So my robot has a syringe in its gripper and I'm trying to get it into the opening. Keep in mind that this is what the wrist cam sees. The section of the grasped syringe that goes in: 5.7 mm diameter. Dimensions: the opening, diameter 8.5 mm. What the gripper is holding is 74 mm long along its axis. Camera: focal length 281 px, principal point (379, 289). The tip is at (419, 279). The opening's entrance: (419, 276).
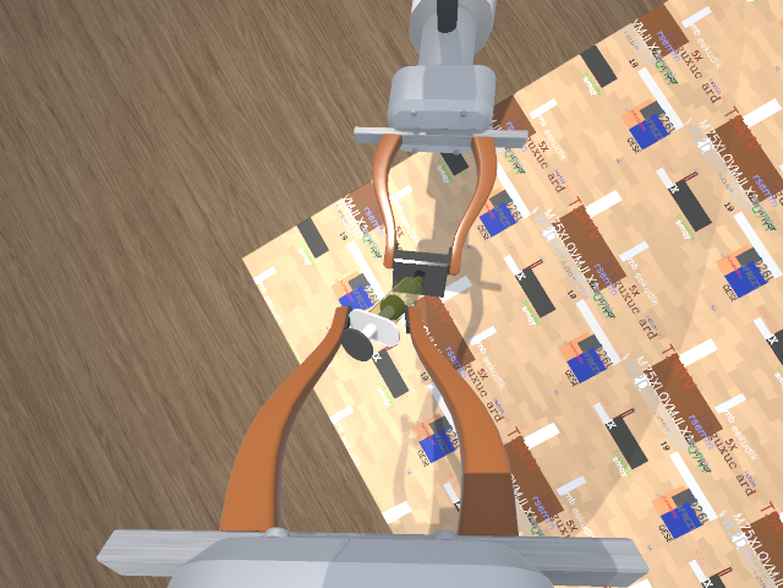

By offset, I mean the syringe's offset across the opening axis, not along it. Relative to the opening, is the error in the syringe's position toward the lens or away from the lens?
Away from the lens

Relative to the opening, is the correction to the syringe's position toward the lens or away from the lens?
Toward the lens

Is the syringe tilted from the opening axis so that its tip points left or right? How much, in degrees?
right, 19°

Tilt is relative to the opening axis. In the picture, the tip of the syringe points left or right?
right

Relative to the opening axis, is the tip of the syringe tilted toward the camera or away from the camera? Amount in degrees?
toward, 2°

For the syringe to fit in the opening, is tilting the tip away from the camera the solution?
Yes
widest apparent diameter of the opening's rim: 13 px
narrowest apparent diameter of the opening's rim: 11 px
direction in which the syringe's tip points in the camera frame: [0.51, -0.46, 0.73]
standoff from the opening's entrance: 1.4 mm
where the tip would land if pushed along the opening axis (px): (419, 278)
